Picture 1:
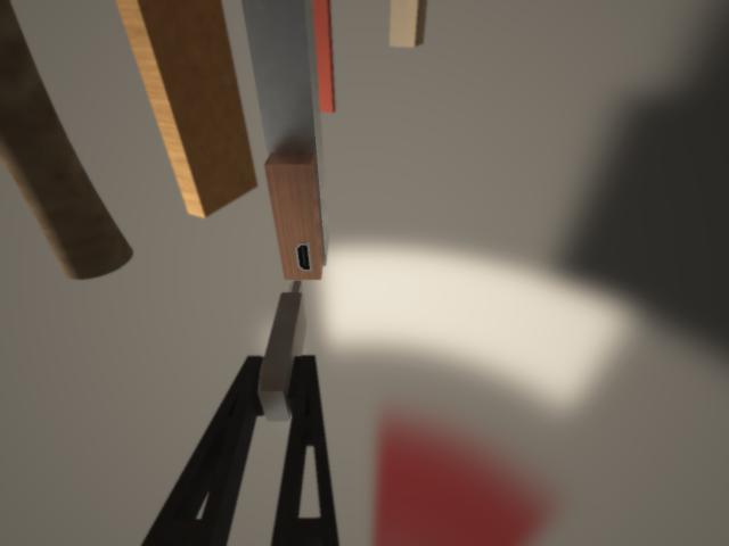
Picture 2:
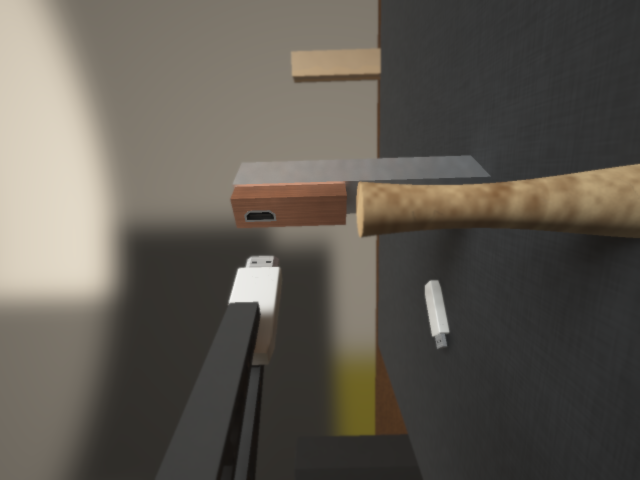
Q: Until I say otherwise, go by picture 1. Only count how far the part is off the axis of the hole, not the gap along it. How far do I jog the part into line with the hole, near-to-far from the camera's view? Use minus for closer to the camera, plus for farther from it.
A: +6 mm
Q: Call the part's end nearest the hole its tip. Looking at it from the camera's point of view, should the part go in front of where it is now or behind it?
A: behind
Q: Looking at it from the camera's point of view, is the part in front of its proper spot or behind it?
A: front
